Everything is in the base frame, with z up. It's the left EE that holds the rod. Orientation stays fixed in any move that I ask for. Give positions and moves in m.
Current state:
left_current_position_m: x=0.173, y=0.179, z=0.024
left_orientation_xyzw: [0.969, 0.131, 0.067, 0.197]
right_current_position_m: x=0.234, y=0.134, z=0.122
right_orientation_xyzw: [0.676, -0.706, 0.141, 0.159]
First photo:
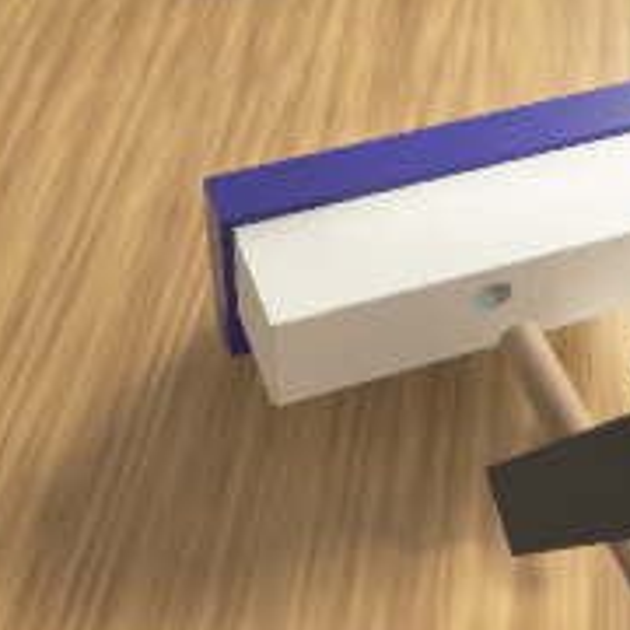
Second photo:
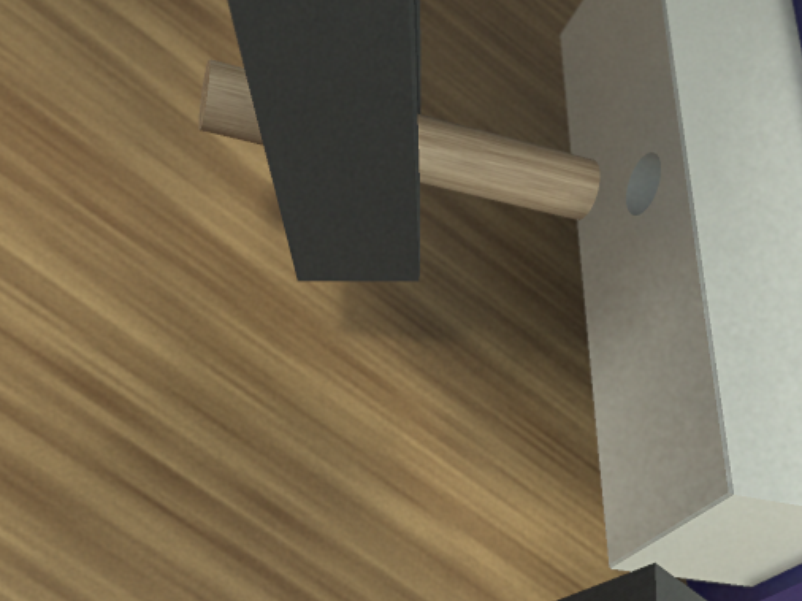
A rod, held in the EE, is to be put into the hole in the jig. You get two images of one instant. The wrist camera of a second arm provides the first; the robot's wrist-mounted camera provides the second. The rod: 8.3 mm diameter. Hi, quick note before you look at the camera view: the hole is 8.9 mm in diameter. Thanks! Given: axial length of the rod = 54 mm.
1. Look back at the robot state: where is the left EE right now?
x=0.173, y=0.179, z=0.024
